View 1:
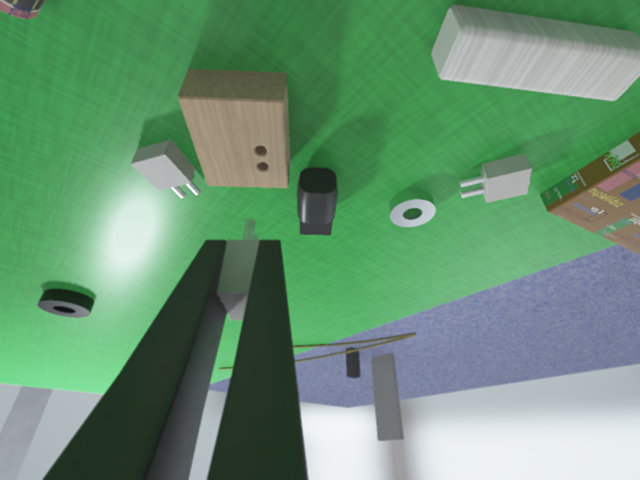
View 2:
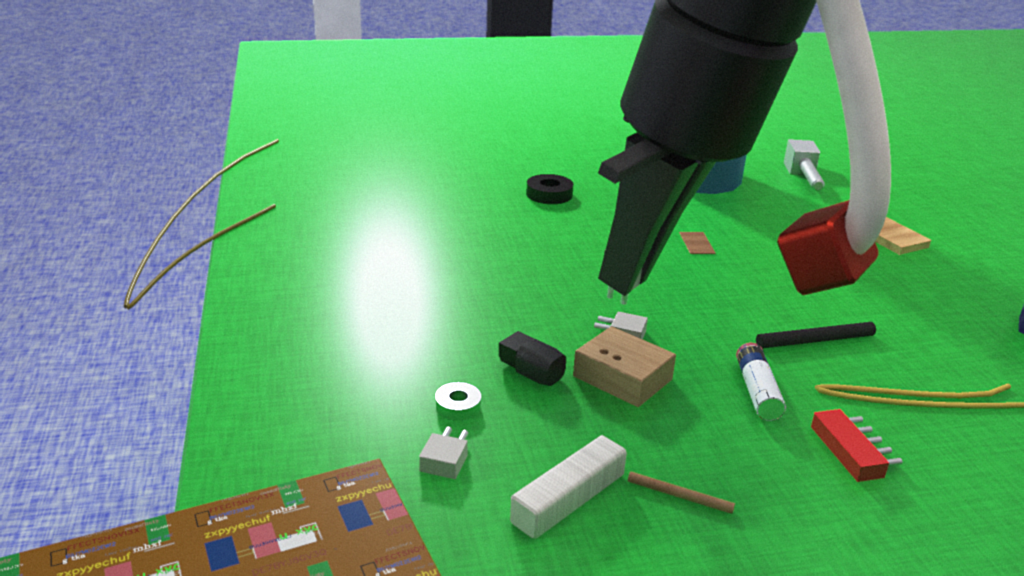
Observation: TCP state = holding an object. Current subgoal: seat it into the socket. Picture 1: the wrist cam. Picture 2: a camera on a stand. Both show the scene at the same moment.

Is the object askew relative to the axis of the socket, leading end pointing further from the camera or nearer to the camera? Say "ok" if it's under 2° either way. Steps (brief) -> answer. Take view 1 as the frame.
Leading end at [252, 229]
20 mm back along its center line: [244, 284]
If it were straight, that would be at [244, 286]
The difference has a component of 1.6 px nearer to the camera
At about 1.51 px/mm, that's 1.6 / 1.51 = 1.1 mm
Its tail end leans asin(1.1 / 20) = 3° that way, so its leading end points further from the camera
Answer: Further

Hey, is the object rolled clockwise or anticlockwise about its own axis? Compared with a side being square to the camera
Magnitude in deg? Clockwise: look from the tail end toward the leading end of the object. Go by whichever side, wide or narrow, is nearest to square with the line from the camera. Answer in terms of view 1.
Anticlockwise, 14°

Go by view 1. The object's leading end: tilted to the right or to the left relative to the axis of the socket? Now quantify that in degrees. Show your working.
Leading end at [252, 229]
20 mm back along its center line: [244, 284]
If it were straight, that would be at [244, 286]
The difference has a component of 0.6 px to the left
At about 3.55 px/mm, that's 0.6 / 3.55 = 0.2 mm
Its tail end leans asin(0.2 / 20) = 1° that way, so its leading end points to the right
Answer: Right, 1°

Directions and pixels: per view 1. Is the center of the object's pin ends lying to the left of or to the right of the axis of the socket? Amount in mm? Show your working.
Leading end at [252, 229], socket at [261, 159]
Gap along the axis ≈ 32.3 mm
Pushed straight in, it lands at [262, 159]
Its miss has a component of 0.1 px to the right
Scale that way ≈ 2.72 px/mm
Offset = 0.1 / 2.72 = 0.0 mm
Answer: 0.0 mm

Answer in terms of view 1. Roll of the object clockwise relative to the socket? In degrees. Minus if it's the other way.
-3

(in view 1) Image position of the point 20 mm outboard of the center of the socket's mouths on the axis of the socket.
[256, 200]

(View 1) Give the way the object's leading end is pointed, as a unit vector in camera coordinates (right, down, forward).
[0.00, -0.80, 0.60]

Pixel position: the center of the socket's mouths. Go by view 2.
[610, 354]

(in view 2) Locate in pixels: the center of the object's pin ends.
[616, 299]

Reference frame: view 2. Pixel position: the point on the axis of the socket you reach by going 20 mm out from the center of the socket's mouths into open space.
[614, 321]

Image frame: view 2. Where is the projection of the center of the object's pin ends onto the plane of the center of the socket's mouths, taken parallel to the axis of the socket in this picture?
[610, 354]
